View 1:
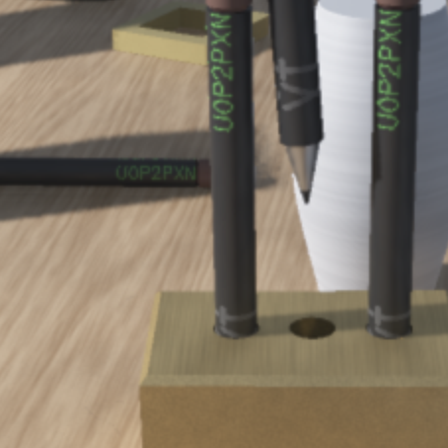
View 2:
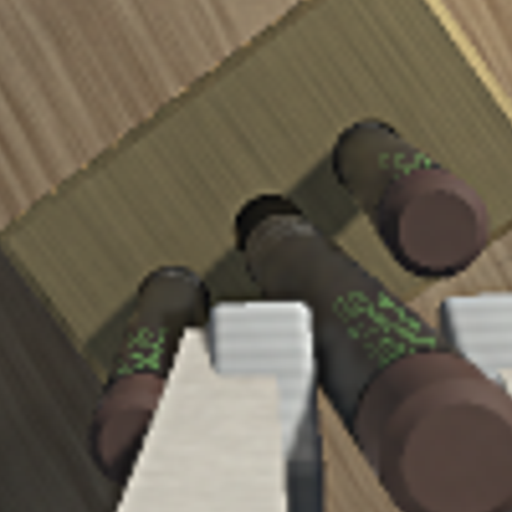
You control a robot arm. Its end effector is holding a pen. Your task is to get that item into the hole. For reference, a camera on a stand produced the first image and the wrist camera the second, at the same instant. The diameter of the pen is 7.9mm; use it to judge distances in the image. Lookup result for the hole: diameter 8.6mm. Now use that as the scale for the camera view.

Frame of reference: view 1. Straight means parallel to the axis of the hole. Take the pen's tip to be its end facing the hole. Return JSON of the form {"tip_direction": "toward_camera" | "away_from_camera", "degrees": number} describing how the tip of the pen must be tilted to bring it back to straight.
{"tip_direction": "away_from_camera", "degrees": 3}
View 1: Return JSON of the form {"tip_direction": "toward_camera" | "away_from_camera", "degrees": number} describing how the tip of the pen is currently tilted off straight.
{"tip_direction": "toward_camera", "degrees": 3}
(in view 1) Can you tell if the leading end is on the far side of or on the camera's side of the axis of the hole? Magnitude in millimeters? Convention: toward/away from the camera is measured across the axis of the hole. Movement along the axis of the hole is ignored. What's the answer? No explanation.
1.8 mm to the camera's side
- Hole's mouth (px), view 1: x=312, y=328
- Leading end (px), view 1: x=306, y=203
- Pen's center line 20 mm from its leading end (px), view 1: x=298, y=95
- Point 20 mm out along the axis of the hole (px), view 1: x=312, y=229
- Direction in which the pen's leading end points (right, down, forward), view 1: [0.11, 0.92, 0.37]
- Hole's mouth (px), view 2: x=270, y=230
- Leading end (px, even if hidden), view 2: x=272, y=240
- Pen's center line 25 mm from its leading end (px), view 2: x=301, y=273
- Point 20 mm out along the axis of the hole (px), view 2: x=273, y=253
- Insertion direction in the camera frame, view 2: [0.08, -0.22, 0.97]
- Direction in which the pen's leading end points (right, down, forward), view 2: [0.00, -0.21, 0.98]
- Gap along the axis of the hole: 25.8 mm
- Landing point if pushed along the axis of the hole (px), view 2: x=268, y=213
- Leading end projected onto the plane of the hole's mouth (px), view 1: x=306, y=332
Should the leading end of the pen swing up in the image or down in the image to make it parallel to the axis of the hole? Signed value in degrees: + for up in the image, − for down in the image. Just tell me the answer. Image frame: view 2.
0
